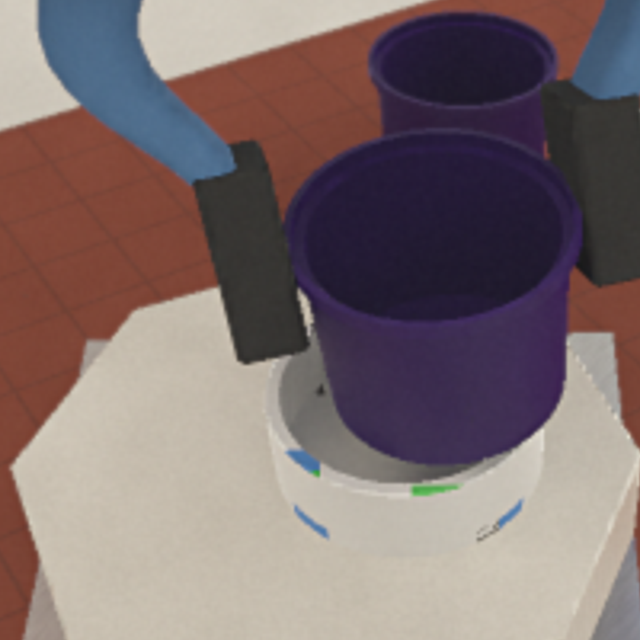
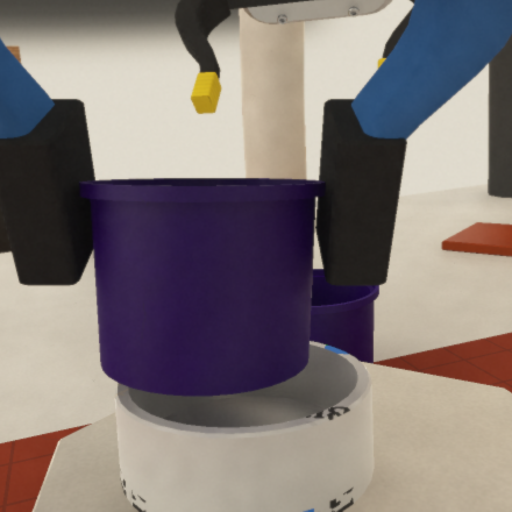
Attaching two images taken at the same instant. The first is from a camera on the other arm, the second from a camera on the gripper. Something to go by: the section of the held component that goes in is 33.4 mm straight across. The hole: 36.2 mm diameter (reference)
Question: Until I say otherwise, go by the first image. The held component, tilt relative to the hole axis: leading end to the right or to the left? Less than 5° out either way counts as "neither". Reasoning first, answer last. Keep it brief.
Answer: Leading end at [448, 375]
20 mm back along its center line: [437, 270]
If it were straight, that would be at [444, 268]
The difference has a component of 7.0 px to the left
At about 7.63 px/mm, that's 7.0 / 7.63 = 0.9 mm
Its tail end leans asin(0.9 / 20) = 3° that way, so its leading end points to the right
So: neither
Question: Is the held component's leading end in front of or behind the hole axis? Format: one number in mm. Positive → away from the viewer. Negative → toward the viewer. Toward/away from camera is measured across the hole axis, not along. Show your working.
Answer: The first image: leading end at [448, 375], hole at [405, 387]
The second image: leading end at [206, 354], hole at [243, 374]
Let g be the gap along the axis, d the offset away from the first image's camera, and s the offset to the right in the first image
s ≈ 6.2 mm
In the first image it looks 1.3 mm out along the axis: 0.7 g + 0.72 d - 0.02 s = 1.3
In the second image it looks 3.5 mm out along the axis: 0.93 g - 0.35 d + 0.08 s = 3.5
Solving: g = 2.9 mm, d = -0.9 mm
So: -0.9
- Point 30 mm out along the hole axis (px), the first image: [393, 224]
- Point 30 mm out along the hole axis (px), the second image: [233, 187]
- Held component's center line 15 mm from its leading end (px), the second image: [205, 263]
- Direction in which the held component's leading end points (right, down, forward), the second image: [0.00, 1.00, 0.10]
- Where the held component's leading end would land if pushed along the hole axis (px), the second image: [207, 371]
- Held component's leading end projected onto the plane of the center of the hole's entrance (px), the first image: [449, 390]
